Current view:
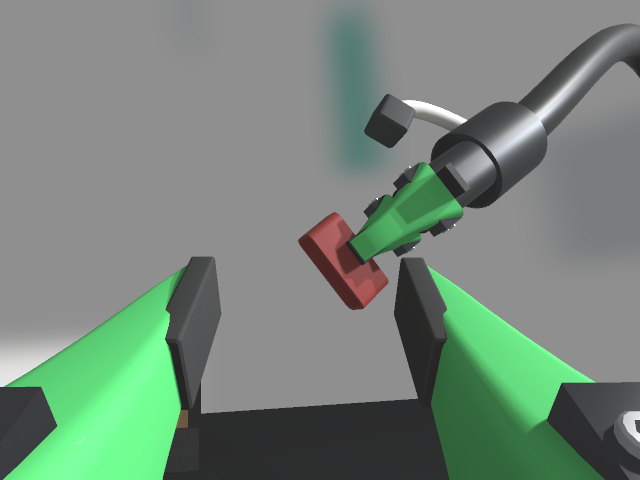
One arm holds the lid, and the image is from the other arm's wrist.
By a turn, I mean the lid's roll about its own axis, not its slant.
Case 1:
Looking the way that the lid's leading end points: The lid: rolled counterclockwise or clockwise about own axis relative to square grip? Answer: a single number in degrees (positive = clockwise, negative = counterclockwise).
-9

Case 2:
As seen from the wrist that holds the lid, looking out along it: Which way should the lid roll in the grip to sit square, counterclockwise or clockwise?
clockwise

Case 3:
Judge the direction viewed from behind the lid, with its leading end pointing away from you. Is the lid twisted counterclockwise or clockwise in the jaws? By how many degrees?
counterclockwise, 9°

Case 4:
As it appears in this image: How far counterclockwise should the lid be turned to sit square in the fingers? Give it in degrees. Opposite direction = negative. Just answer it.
9

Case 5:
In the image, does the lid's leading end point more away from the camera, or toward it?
toward
